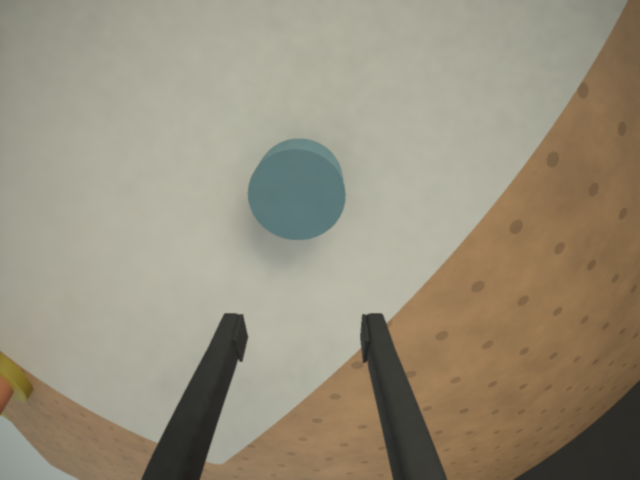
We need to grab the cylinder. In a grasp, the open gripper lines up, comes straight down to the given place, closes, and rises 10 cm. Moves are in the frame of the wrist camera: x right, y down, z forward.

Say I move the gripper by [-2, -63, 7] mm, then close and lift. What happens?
It's held firmly, and lifts cleanly.

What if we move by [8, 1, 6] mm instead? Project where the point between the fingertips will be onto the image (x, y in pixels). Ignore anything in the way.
[321, 325]

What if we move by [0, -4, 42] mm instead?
[306, 300]

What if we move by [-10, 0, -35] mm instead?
[266, 352]

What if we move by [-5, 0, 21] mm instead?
[294, 315]

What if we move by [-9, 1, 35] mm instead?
[290, 311]

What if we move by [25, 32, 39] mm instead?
[350, 361]

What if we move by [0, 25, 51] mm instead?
[307, 343]
